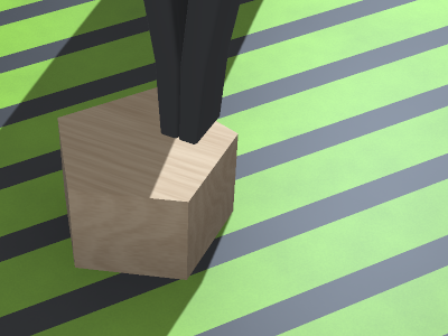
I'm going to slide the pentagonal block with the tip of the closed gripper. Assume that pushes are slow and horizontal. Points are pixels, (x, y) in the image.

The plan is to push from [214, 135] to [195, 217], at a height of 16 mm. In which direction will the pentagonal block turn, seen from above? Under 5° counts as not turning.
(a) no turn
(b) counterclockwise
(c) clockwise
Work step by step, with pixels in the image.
In the image, it goes mostly down.
The center of mass is at [142, 183]. Projected to the push's height, it's at [142, 192].
The push's line passes right of the center of mass.
Pushing down, right of the center of mass, turns it clockwise.
Answer: c
